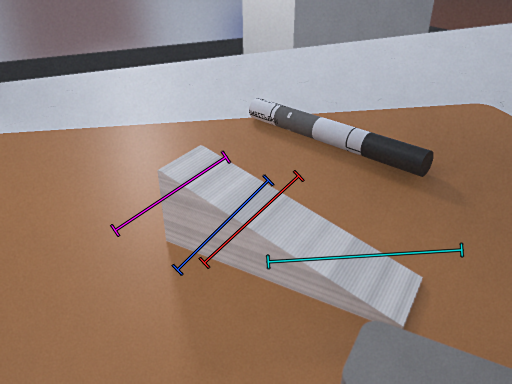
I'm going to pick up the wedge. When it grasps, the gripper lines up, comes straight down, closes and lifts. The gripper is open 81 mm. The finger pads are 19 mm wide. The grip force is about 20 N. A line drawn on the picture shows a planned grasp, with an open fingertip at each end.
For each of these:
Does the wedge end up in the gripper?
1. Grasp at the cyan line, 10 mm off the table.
No
